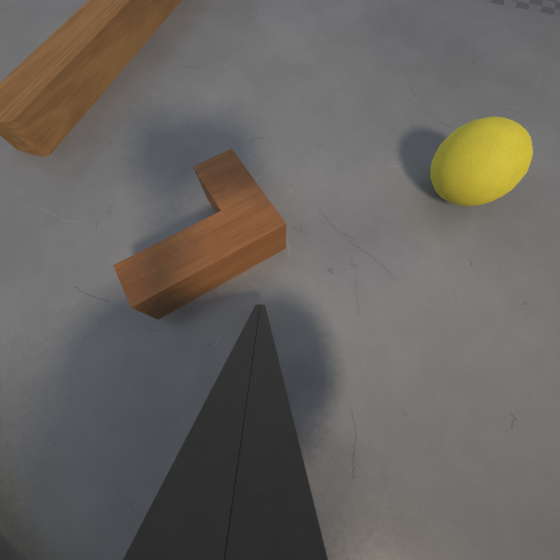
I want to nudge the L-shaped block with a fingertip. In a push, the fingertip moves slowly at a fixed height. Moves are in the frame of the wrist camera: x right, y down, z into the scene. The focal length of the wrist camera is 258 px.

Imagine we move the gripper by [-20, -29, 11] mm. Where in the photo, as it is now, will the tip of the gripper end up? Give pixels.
[223, 249]

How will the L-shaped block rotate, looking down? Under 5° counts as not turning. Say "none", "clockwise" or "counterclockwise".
none

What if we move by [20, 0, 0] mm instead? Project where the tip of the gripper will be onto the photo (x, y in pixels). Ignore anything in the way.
[304, 310]

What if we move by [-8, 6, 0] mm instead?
[244, 324]

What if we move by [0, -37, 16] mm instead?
[264, 235]
